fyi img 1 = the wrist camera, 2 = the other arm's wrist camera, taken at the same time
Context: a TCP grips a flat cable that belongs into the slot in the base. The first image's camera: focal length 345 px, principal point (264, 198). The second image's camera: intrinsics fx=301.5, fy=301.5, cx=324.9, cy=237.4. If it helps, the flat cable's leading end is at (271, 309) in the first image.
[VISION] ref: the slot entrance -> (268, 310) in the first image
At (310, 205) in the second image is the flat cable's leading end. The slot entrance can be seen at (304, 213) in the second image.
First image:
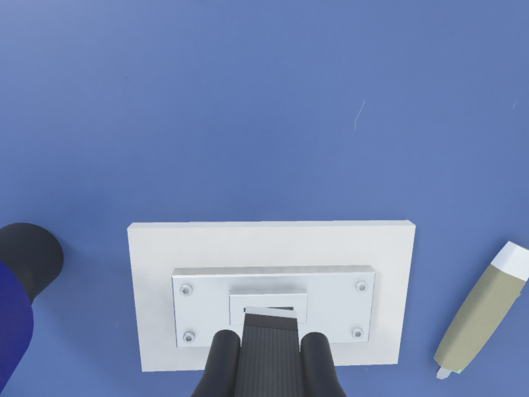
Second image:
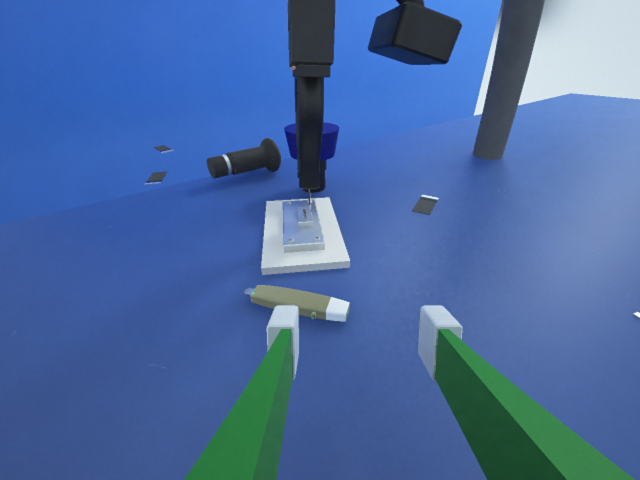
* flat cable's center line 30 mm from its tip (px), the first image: (269, 379)
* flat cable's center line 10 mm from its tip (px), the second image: (309, 194)
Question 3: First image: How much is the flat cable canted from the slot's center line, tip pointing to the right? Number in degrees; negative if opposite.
4.9
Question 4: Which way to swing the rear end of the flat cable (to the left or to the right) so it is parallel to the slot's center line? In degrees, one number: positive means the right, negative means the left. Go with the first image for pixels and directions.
4.9
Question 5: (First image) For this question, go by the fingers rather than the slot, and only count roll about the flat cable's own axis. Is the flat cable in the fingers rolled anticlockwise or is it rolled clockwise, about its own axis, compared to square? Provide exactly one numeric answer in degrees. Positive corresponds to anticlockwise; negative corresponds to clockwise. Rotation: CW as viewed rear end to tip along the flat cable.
-5.1
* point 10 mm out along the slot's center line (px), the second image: (304, 203)
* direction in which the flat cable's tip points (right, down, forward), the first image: [0.03, -0.32, 0.95]
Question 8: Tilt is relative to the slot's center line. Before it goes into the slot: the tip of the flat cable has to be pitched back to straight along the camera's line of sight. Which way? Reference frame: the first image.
Away from the lens
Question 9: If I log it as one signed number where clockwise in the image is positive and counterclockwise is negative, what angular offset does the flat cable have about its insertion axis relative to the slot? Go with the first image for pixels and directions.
5.1°
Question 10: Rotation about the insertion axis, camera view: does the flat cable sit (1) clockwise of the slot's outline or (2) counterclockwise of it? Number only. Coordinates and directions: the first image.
1
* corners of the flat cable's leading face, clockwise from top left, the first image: (246, 305), (296, 310), (296, 313), (245, 308)
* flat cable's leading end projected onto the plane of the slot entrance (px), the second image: (310, 213)
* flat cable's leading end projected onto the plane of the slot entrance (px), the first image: (269, 297)
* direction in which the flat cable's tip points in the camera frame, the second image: [0.08, 0.88, 0.48]
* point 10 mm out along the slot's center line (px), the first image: (270, 326)
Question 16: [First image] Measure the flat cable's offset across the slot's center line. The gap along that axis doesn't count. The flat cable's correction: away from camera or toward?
Away from the camera.
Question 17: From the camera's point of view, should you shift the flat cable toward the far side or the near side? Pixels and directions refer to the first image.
The far side
